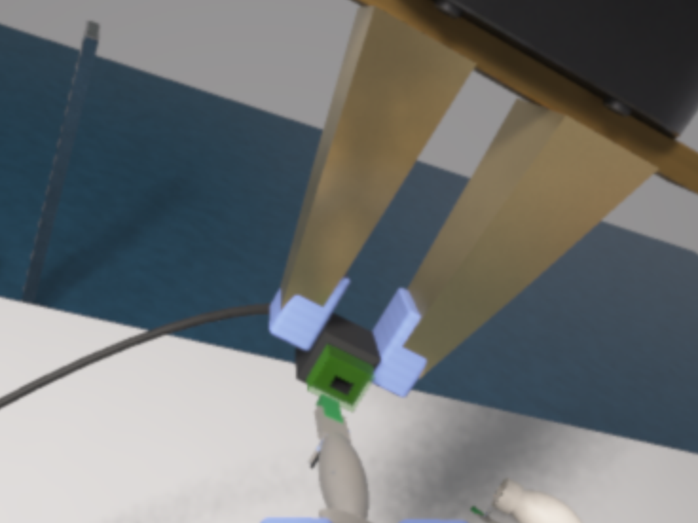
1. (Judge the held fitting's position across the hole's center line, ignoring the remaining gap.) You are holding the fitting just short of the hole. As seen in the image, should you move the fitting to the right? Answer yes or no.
Yes

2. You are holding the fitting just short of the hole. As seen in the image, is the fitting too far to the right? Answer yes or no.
No

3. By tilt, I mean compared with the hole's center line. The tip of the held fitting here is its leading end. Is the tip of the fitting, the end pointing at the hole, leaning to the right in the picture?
No

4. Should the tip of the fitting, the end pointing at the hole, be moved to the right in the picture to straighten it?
Yes

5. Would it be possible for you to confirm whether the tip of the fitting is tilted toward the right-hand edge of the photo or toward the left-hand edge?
It is tilted toward the left-hand edge.
